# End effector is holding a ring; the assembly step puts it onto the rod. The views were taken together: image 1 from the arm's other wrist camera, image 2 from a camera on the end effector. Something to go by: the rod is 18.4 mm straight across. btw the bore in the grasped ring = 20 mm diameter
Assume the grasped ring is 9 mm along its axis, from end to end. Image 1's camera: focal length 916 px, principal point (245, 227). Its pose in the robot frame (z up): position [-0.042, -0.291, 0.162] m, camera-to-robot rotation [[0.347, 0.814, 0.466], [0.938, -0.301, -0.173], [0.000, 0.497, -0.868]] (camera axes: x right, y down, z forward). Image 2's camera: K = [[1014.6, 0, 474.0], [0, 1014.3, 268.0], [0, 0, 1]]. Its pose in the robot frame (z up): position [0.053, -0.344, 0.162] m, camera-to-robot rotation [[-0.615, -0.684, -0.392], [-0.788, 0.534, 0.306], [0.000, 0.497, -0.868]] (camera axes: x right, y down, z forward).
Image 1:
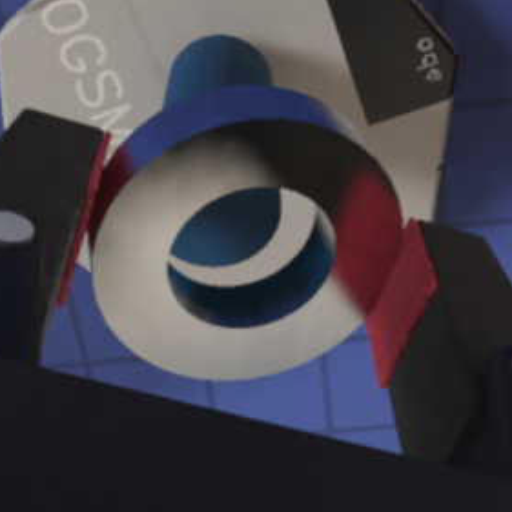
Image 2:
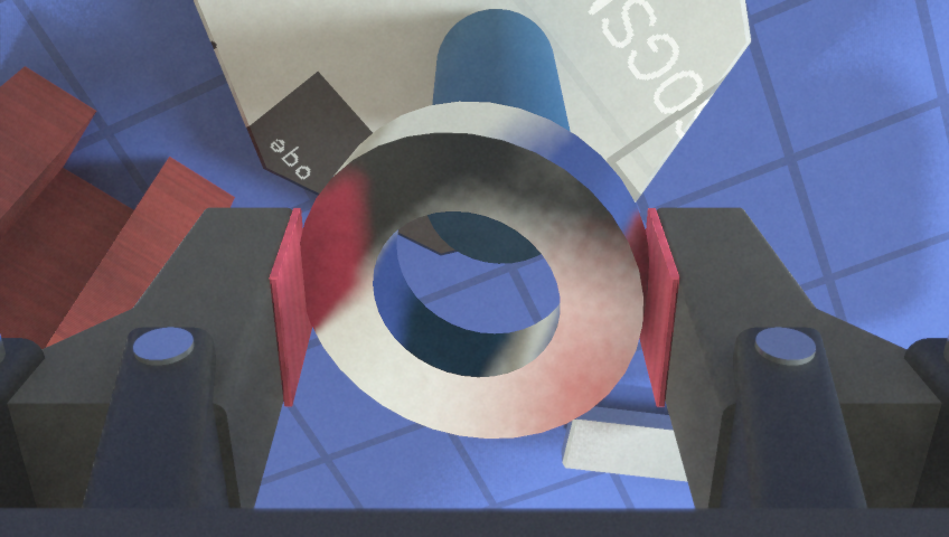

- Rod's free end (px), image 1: (212, 209)
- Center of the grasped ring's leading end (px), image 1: (237, 220)
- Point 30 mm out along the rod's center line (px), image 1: (203, 347)
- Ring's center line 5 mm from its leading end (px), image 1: (245, 243)
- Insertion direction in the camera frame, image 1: [0.00, -0.50, 0.87]
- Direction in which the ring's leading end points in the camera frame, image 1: [-0.21, -0.54, 0.81]
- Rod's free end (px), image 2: (502, 194)
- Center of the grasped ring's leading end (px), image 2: (483, 257)
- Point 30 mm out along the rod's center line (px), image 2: (510, 339)
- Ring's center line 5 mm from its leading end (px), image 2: (473, 280)
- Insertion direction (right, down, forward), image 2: [0.00, -0.50, 0.87]
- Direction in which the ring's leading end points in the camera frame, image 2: [0.22, -0.49, 0.84]
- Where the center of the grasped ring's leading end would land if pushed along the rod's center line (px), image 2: (482, 223)
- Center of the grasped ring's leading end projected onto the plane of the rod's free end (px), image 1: (237, 189)
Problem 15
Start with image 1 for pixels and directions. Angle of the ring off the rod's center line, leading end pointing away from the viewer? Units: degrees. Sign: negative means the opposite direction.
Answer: -3.3
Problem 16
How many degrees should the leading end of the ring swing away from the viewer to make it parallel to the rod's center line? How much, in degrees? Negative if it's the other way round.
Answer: 3.3
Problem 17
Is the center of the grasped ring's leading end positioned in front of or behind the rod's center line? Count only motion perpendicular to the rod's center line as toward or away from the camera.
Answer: In front
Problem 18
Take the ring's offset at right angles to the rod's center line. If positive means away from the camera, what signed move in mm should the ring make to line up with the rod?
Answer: +3 mm
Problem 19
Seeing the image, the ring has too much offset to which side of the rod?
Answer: The right
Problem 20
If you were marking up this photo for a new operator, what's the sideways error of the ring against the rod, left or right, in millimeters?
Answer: Right, 3 mm
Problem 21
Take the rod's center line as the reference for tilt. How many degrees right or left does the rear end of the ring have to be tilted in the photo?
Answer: 12.5° left.
